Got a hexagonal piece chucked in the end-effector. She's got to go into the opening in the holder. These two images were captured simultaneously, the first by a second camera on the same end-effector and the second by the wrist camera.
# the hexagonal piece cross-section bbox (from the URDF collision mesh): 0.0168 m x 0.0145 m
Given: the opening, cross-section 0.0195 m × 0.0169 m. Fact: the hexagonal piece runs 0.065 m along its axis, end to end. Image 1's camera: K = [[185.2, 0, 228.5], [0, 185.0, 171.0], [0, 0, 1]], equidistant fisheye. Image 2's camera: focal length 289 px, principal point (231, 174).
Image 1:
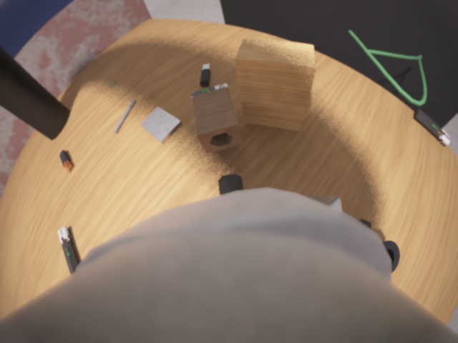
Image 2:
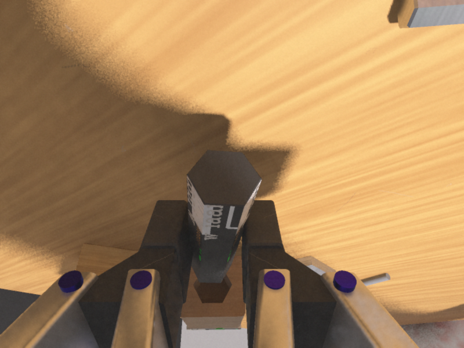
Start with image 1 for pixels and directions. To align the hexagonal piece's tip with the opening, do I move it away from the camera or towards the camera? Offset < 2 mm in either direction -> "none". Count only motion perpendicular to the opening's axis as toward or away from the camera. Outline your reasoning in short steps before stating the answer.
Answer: Image 1: leading end at (229, 178), opening at (221, 140)
Image 2: leading end at (210, 264), opening at (212, 284)
Let g be the gap along the axis, d the offset away from image 1's camera, and s the offset to the right in image 1
s ≈ 0.0 mm
In image 1 it looks 27.1 mm out along the axis: 0.84 g + 0.55 d = 27.1
In image 2 it looks 7.8 mm out along the axis: 0.23 g + 0.95 d + 0.19 s = 7.8
Solving: g = 32.0 mm, d = 0.5 mm
Answer: none

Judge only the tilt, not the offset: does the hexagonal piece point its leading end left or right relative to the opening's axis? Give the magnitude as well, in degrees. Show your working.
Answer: Leading end at (229, 178)
10 mm back along its center line: (231, 191)
If it were straight, that would be at (232, 191)
The difference has a component of 1.1 px left
At about 1.46 px/mm, that's 1.1 / 1.46 = 0.8 mm
Its rear end leans asin(0.8 / 10) = 5° that way, so its leading end points right
Answer: right, 5 deg

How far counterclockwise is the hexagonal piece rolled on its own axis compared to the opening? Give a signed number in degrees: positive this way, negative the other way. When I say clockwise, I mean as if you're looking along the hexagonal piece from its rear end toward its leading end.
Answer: -1

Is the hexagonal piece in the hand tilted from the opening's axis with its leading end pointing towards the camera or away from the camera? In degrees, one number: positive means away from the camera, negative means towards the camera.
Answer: 0
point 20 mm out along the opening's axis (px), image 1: (226, 162)
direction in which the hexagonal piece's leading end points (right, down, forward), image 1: [-0.12, -0.91, 0.39]
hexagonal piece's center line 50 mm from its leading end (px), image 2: (219, 207)
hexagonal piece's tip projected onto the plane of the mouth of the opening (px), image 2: (212, 284)
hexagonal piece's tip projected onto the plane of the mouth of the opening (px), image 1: (221, 140)
